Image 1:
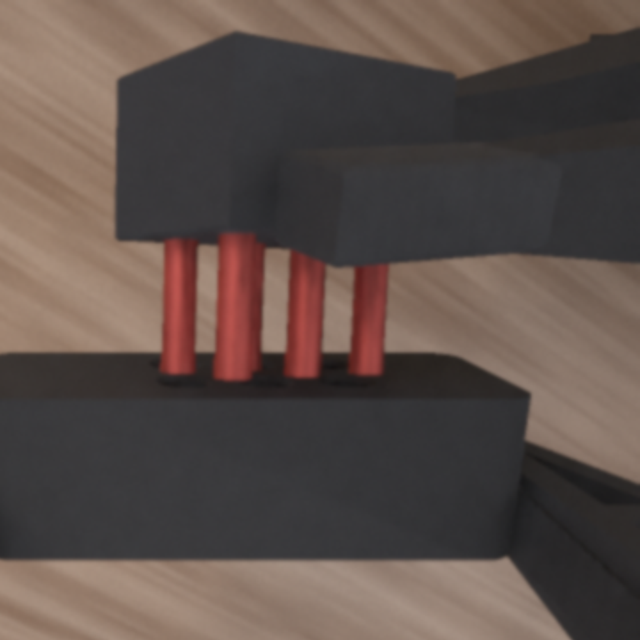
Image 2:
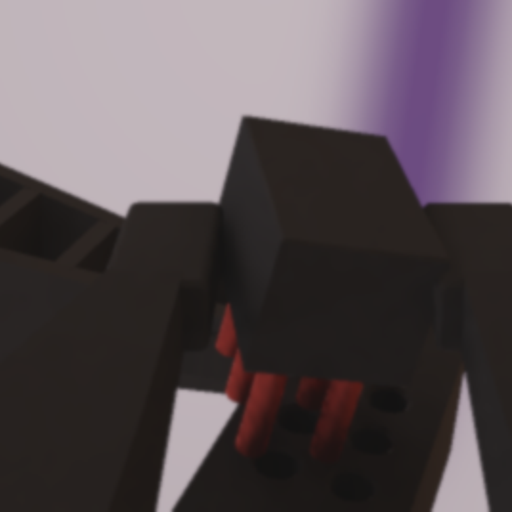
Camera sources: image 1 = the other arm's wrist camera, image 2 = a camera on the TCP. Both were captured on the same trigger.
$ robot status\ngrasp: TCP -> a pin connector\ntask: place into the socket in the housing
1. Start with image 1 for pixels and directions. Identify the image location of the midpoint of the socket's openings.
(257, 372)

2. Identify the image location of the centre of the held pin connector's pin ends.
(272, 372)

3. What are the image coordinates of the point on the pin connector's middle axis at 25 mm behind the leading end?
(282, 97)

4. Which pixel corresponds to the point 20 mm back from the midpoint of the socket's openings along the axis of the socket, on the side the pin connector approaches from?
(269, 168)

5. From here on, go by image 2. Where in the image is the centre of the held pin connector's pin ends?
(275, 398)

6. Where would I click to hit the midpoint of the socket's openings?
(335, 428)

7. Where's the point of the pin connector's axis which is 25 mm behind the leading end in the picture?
(334, 199)

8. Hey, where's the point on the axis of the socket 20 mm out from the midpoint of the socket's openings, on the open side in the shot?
(358, 260)

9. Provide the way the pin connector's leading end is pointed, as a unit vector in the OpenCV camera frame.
[-0.26, 0.92, 0.30]

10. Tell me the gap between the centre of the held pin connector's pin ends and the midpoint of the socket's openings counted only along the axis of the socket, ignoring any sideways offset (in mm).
1.6 mm

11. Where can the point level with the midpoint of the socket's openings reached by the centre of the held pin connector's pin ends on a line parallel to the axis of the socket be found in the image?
(273, 410)

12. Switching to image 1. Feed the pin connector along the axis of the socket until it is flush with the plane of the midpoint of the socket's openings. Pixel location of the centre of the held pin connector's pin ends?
(271, 388)

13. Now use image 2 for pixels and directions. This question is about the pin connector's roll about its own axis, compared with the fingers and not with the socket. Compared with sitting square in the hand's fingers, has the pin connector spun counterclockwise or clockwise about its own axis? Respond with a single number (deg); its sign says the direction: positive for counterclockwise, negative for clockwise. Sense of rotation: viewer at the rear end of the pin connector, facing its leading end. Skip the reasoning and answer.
11.9

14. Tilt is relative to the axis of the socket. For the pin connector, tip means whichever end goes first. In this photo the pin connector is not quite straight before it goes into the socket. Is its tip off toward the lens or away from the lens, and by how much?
Away from the lens, 2.4°

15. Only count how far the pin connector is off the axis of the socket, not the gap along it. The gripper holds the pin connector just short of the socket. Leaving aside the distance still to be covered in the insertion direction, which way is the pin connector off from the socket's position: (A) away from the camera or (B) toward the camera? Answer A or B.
A

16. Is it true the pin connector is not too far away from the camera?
No

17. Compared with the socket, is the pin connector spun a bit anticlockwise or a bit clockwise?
anticlockwise

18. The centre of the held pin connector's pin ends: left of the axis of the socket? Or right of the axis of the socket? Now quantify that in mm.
left, 6.9 mm

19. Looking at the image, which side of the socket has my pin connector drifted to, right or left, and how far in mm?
Left, 6.9 mm

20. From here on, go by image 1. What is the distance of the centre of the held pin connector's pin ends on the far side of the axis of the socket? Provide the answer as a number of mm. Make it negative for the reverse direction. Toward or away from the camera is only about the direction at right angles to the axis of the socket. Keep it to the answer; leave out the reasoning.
-6.9

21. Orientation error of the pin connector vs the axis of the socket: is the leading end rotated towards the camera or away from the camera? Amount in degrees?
towards, 8.7 degrees

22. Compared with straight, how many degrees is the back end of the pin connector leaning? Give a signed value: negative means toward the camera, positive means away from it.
+8.7°
